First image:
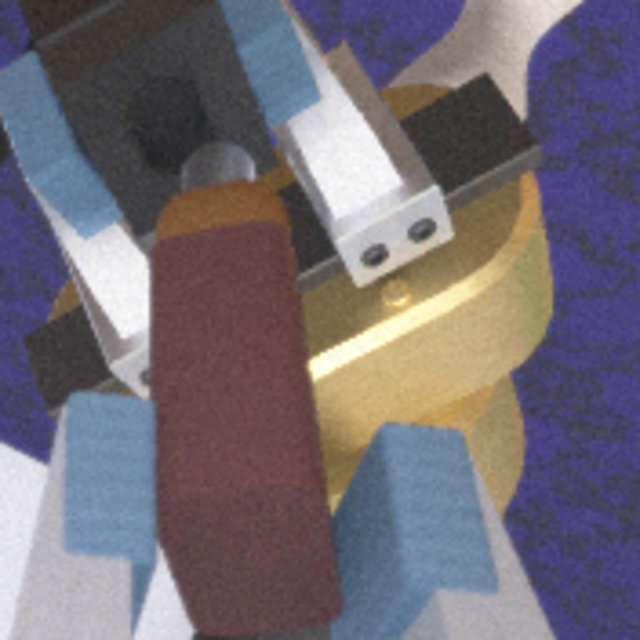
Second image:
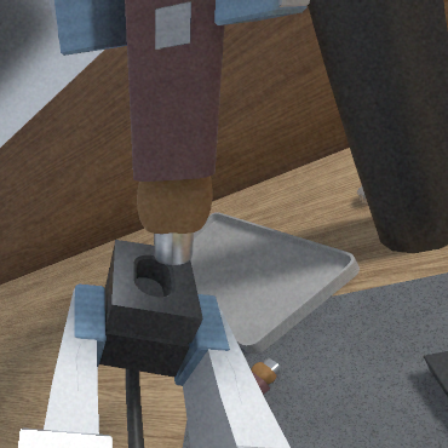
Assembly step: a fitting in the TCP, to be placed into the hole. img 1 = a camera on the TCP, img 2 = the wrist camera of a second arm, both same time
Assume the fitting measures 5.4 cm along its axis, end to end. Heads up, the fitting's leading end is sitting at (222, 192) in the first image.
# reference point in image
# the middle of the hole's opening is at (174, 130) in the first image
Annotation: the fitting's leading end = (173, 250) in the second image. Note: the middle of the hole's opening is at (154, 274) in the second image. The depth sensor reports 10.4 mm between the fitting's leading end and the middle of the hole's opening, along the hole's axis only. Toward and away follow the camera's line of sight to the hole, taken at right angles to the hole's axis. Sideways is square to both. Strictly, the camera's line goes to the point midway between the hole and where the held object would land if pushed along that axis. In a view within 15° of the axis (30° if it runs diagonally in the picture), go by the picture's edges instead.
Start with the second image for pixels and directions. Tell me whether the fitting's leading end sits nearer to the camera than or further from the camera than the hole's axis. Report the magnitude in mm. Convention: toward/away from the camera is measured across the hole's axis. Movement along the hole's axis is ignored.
Nearer, 2.7 mm
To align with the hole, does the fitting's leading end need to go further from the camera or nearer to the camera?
Further
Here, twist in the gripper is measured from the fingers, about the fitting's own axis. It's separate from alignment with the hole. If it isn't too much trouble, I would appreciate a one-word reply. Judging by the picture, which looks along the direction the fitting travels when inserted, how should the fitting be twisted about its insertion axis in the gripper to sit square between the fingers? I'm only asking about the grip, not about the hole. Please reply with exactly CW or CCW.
CW
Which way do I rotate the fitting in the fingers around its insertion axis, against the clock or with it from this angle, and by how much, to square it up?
With the clock, 22°
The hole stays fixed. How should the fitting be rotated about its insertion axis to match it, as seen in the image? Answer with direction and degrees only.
counterclockwise 9 degrees
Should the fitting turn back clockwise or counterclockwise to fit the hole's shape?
counterclockwise
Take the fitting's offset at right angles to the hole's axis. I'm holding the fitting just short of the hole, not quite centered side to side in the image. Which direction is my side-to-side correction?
Leftward.
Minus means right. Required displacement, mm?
2.7 mm
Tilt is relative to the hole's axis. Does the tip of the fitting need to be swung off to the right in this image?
No.
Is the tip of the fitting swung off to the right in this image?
Yes.
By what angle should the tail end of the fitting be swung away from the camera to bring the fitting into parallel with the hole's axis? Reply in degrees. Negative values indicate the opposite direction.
-4
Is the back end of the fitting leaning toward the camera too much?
No
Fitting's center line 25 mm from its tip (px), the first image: (234, 340)
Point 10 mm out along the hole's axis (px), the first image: (199, 180)
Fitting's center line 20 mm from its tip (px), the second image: (174, 164)
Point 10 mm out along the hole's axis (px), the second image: (164, 242)
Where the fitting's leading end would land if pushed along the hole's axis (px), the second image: (162, 283)
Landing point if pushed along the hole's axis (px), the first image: (196, 140)
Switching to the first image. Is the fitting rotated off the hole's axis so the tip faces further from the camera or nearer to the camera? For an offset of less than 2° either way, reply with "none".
Further
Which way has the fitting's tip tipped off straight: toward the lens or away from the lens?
Away from the lens, by 8°.
